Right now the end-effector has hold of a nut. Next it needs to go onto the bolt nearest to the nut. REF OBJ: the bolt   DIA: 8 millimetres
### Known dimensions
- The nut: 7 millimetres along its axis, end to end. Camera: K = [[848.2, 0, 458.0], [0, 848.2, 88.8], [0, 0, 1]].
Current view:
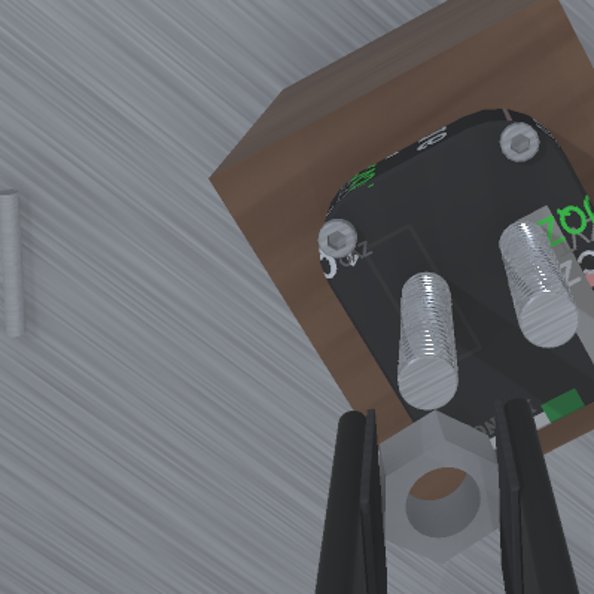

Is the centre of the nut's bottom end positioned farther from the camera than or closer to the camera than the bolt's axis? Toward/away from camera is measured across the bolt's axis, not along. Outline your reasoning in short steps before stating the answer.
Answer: Leading end at (433, 467), bolt at (428, 383)
Gap along the axis ≈ 10.9 mm
Pushed straight on, it lands at (431, 415)
Its miss has a component of 31.6 px farther from the camera
Scale that way ≈ 7.03 px/mm
Offset = 31.6 / 7.03 = 4.5 mm
Final answer: farther
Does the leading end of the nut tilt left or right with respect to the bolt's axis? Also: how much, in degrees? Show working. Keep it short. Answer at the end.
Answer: Leading end at (433, 467)
10 mm back along its center line: (448, 521)
If it were straight, that would be at (434, 526)
The difference has a component of 13.8 px right
At about 9.41 px/mm, that's 13.8 / 9.41 = 1.5 mm
Its tail end leans asin(1.5 / 10) = 9° that way, so its leading end points left
Final answer: 9° left
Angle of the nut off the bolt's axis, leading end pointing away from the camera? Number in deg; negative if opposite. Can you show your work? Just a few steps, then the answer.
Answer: If it were straight, the nut would be seen about 35° from end-on
It's seen about 33° from end-on
Its tail end leans 35 - 33 = 2° closer to the camera, so its leading end points farther from the camera
Final answer: 2
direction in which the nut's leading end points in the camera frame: [-0.19, -0.14, 0.97]
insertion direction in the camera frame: [-0.05, -0.19, 0.98]
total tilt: 9°
